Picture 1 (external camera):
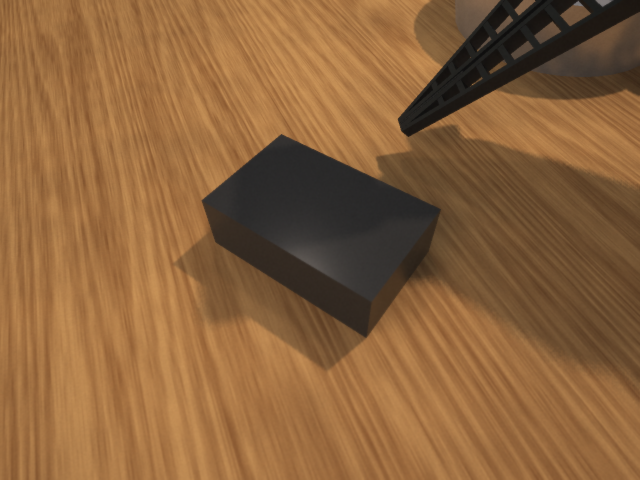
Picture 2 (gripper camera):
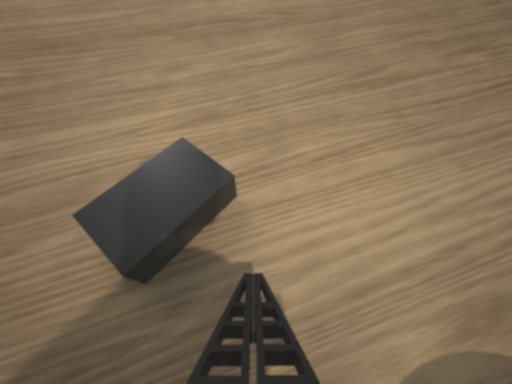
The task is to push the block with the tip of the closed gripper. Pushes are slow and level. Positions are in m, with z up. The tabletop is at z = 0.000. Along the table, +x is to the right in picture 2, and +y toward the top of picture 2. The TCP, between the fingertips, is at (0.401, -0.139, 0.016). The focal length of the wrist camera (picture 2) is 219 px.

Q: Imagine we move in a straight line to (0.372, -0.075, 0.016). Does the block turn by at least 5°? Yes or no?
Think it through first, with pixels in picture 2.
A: The push goes from (253, 277) to (209, 173).
In picture 2, it goes mostly up.
The center of mass is at (165, 204).
The push's line passes right of the center of mass.
Pushing up, right of the center of mass, turns it counterclockwise.
Answer: Yes

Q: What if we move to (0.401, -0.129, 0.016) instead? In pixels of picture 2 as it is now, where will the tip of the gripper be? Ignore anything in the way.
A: (253, 257)

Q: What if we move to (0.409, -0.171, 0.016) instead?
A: (270, 355)
